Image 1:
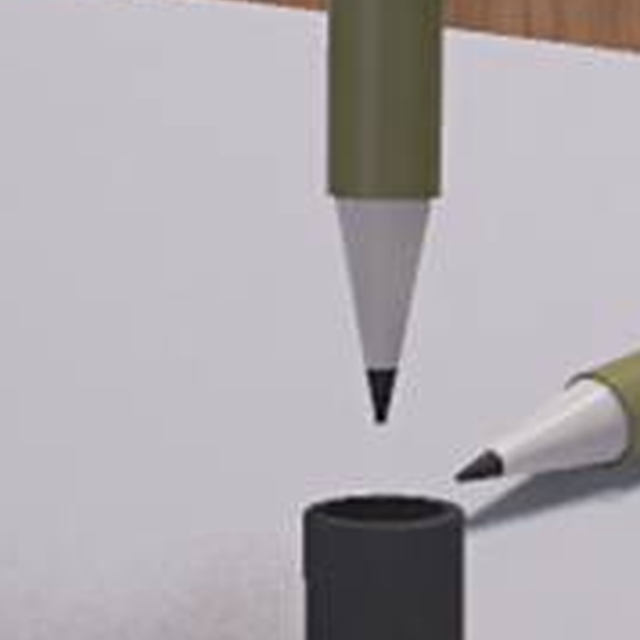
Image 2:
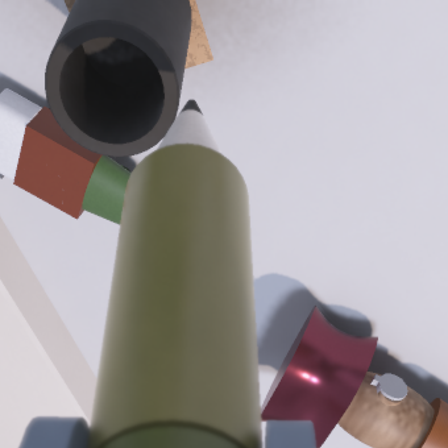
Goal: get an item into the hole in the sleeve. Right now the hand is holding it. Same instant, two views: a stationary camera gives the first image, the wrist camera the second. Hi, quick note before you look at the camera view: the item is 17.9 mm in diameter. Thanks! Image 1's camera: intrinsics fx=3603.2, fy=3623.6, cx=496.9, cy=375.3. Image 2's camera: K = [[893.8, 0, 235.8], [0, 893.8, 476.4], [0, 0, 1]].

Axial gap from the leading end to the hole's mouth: 10.2 mm
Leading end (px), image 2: (191, 104)
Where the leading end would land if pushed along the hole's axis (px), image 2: (194, 81)
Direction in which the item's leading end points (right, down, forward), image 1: [-0.02, 0.99, 0.13]
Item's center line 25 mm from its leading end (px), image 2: (188, 171)
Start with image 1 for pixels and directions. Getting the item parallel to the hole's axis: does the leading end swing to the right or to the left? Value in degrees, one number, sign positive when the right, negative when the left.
1
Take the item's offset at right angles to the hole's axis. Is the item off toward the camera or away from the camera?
away from the camera
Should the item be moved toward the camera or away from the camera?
toward the camera
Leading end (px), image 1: (380, 424)
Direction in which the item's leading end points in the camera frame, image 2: [-0.02, -0.70, 0.71]
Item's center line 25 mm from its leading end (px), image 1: (382, 261)
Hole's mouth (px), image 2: (112, 92)
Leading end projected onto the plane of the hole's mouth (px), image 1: (381, 489)
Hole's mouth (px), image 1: (384, 509)
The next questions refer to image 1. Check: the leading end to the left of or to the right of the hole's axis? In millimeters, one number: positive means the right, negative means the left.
-0.4
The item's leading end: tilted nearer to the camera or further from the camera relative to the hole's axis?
Nearer
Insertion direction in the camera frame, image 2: [0.02, -0.69, 0.72]
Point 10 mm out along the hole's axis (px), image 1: (383, 443)
